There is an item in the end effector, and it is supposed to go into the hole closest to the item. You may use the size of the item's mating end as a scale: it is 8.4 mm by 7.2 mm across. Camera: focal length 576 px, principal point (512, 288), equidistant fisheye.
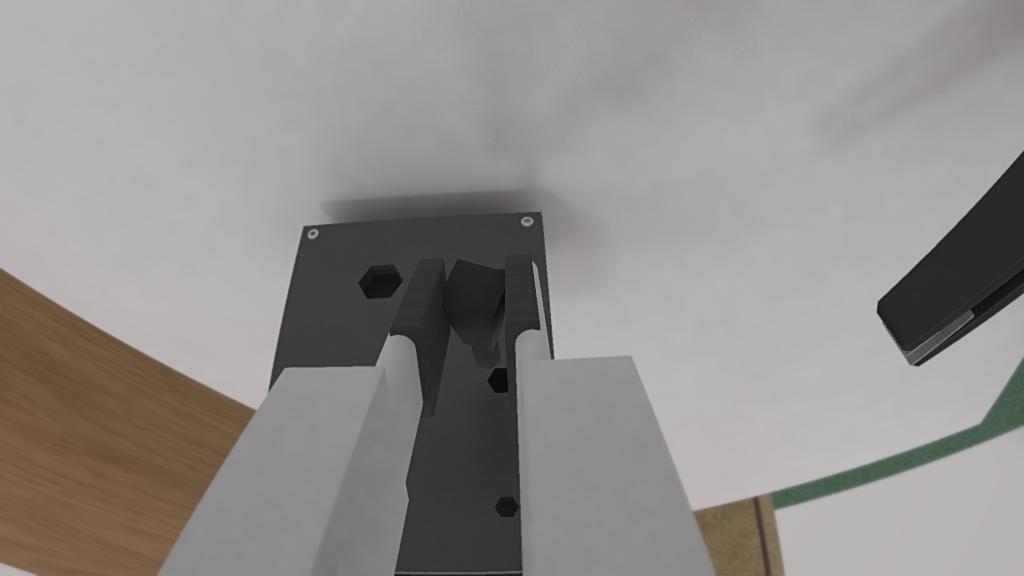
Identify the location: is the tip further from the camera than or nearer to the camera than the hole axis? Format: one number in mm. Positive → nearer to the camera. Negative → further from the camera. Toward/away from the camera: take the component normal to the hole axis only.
-2
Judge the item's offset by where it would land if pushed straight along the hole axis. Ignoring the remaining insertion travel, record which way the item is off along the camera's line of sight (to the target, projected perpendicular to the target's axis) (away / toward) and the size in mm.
Away, 2 mm
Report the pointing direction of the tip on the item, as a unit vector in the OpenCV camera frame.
[0.05, 0.53, 0.84]
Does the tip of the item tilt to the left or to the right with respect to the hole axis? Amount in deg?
Right, 1°
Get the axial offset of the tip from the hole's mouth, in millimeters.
12 mm
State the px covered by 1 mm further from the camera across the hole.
3.0
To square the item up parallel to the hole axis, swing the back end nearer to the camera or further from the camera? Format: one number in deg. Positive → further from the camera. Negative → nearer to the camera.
3
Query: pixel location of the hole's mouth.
(503, 380)
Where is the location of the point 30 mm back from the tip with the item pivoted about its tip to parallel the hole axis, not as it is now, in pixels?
(479, 298)
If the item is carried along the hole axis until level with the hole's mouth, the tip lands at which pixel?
(490, 376)
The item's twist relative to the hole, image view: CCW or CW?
CW
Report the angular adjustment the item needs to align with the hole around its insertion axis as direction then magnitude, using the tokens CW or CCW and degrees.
CCW 22
